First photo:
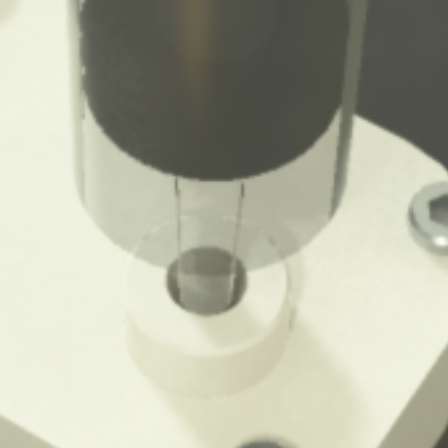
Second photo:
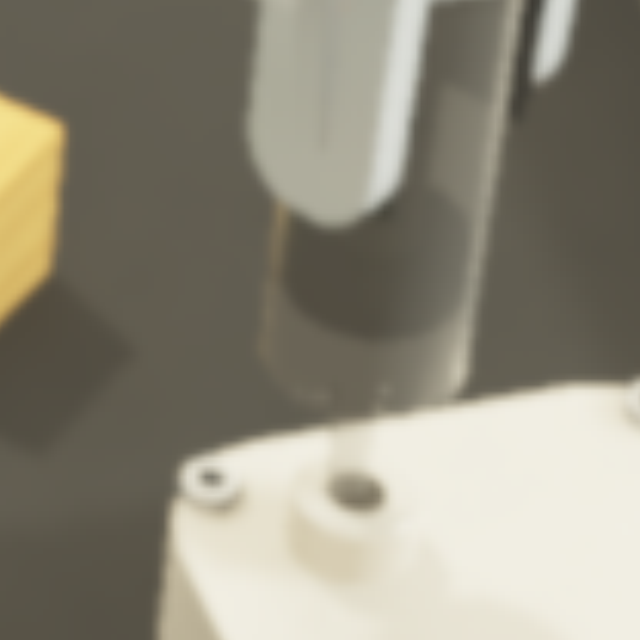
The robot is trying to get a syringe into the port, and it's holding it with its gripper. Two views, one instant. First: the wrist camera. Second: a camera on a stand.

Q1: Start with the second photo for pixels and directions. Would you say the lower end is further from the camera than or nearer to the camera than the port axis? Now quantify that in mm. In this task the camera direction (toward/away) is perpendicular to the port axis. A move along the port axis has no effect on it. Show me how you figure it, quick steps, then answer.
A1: The second photo: lower end at (345, 483), port at (356, 492)
The first photo: lower end at (205, 294), port at (206, 280)
Let g be the gap along the axis, d the offset away from the second photo's camera, and s the offset to the right in the second photo
s ≈ -1.1 mm
In the second photo it looks 0.6 mm out along the axis: 0.74 g + 0.68 d = 0.6
In the first photo it looks -1.1 mm out along the axis: 0.55 g - 0.44 d + 0.71 s = -1.1
Solving: g = 0.1 mm, d = 0.8 mm
So: 0.8 mm further

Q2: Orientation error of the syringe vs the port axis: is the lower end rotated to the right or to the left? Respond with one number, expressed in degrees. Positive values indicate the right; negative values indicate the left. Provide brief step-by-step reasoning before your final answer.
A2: Lower end at (345, 483)
30 mm back along its center line: (377, 247)
If it were straight, that would be at (379, 245)
The difference has a component of 1.9 px to the left
At about 10.91 px/mm, that's 1.9 / 10.91 = 0.2 mm
Its back end leans asin(0.2 / 30) = 0° that way
So: 0

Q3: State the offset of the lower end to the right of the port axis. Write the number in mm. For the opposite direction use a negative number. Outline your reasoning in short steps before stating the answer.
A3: Lower end at (345, 483), port at (356, 492)
Gap along the axis ≈ 0.2 mm
Pushed straight in, it lands at (345, 484)
Its miss has a component of 12.0 px to the left
Scale that way ≈ 10.51 px/mm
Offset = 12.0 / 10.51 = 1.1 mm
So: -1.1
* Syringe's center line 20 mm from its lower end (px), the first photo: (211, 131)
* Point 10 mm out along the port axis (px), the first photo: (208, 202)
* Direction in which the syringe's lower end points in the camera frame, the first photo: [-0.02, 0.62, 0.79]
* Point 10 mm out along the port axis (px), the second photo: (367, 414)
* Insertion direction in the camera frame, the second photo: [-0.05, 0.77, 0.64]
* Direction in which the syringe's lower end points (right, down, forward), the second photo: [-0.05, 0.76, 0.65]
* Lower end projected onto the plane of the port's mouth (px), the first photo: (205, 296)

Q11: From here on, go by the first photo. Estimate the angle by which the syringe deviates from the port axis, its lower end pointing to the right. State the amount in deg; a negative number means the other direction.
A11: -1
